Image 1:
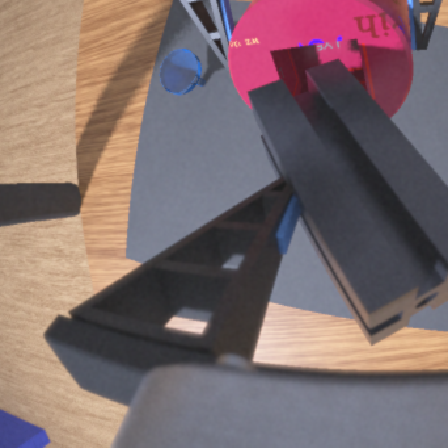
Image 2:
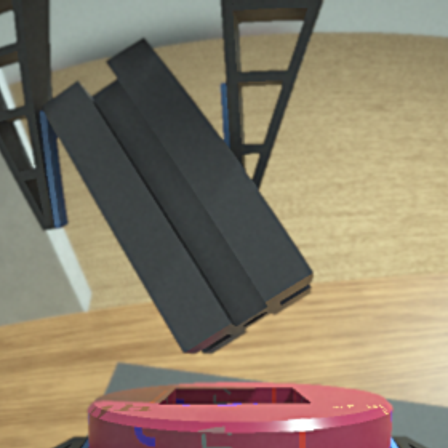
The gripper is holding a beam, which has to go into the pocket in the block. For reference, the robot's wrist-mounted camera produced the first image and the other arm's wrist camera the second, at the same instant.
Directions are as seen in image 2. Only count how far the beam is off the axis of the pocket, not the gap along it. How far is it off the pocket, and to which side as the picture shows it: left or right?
5 mm to the right
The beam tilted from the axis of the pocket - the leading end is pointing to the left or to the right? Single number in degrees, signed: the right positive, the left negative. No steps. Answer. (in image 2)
+31
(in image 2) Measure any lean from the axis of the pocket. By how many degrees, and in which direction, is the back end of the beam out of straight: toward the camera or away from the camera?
7°, away from the camera
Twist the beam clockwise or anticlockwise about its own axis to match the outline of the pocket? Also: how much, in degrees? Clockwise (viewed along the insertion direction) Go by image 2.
Anticlockwise, 8°
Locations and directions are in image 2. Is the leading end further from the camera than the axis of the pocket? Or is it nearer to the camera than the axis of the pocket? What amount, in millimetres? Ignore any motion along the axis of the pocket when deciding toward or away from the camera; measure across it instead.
Nearer, 2 mm
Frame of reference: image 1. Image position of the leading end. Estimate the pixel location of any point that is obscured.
(300, 110)
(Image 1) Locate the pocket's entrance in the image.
(322, 80)
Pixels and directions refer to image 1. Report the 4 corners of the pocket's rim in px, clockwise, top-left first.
(269, 50), (357, 38), (371, 108), (293, 116)
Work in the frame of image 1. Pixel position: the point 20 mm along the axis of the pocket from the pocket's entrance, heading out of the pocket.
(314, 118)
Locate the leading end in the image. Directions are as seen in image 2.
(255, 319)
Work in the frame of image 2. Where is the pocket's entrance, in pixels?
(234, 394)
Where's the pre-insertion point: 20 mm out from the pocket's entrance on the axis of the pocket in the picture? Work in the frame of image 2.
(234, 307)
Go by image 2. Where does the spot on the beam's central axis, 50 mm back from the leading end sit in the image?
(149, 153)
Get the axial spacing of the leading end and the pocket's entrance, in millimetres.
17 mm
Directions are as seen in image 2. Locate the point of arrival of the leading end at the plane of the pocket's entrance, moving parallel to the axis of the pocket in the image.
(255, 395)
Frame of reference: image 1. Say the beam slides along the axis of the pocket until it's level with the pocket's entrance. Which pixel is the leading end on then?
(308, 78)
